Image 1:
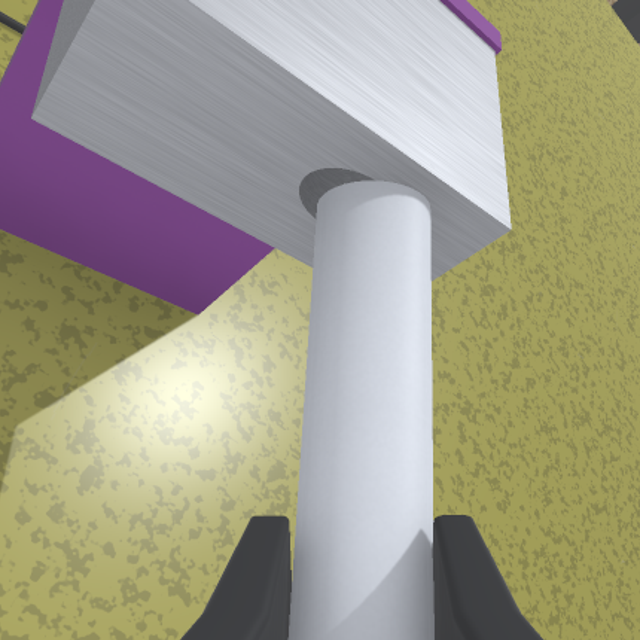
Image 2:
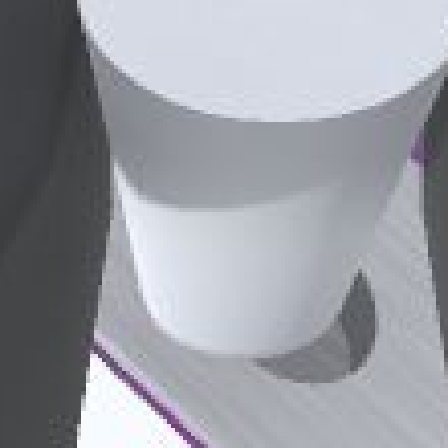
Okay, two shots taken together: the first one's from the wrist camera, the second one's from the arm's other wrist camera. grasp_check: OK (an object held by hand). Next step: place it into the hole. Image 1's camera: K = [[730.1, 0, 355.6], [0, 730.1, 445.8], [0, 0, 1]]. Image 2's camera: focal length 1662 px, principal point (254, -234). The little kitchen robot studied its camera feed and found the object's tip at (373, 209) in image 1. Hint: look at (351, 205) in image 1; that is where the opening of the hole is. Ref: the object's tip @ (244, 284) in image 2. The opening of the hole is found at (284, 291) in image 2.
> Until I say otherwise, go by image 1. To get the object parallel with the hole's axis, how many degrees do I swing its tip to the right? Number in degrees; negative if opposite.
-1
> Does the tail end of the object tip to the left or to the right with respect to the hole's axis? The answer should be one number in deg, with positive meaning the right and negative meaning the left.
-1
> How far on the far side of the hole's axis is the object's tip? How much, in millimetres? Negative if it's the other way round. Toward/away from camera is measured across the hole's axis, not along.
0.5
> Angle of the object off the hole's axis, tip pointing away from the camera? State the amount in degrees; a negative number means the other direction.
-2
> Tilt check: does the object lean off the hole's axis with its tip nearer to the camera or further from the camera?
nearer
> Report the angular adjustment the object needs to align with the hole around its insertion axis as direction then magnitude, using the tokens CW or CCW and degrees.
CW 41
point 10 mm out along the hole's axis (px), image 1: (350, 251)
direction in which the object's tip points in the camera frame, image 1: [0.03, -0.92, 0.39]
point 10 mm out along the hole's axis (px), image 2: (286, 276)
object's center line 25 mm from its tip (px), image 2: (249, 232)
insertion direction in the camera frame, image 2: [-0.01, 0.42, 0.91]
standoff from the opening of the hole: 0.4 mm
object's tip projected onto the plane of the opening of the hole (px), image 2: (244, 284)
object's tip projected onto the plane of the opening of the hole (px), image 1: (373, 207)
